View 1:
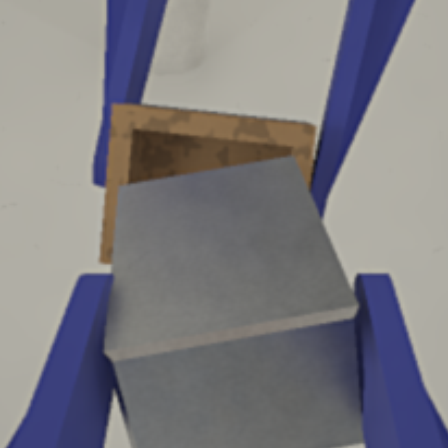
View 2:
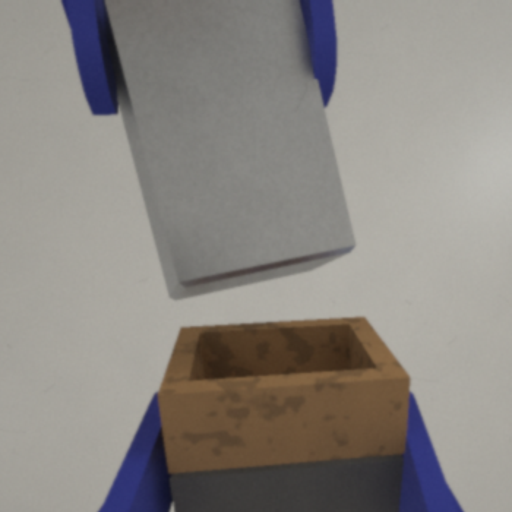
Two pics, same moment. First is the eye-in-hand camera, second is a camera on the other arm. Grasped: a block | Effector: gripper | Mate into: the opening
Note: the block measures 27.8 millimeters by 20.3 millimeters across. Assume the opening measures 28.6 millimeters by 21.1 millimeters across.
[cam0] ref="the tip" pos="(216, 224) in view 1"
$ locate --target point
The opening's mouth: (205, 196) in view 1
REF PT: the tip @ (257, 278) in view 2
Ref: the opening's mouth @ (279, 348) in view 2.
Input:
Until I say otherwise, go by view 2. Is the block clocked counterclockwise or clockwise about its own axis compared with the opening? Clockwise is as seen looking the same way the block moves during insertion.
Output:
Counterclockwise
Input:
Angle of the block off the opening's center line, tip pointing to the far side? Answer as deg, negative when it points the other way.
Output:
-18
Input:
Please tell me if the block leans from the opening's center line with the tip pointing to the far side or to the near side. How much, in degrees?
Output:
Near side, 18°
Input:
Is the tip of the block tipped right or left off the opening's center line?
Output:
Right
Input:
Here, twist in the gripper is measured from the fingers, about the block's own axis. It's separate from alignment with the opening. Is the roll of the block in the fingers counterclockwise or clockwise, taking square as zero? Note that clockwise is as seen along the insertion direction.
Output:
Counterclockwise
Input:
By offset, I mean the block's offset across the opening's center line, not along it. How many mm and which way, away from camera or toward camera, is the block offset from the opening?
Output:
2.6 mm away from the camera.
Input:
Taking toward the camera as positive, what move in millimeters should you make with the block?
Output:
2.6 mm
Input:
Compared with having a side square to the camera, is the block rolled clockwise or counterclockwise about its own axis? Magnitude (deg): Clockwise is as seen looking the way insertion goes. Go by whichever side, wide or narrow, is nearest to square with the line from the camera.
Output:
Counterclockwise, 15°
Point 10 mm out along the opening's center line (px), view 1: (200, 203)
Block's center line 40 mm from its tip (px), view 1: (243, 393)
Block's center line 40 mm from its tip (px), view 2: (197, 34)
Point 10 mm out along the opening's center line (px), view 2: (277, 291)
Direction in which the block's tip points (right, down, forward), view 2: [0.24, 0.97, 0.07]
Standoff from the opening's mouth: 11.8 mm
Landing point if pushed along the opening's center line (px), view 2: (261, 343)
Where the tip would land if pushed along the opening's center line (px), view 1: (220, 213)
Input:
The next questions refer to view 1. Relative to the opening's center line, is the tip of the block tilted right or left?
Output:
Left
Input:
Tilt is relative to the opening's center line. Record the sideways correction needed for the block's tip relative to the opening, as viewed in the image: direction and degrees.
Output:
Right, 8°
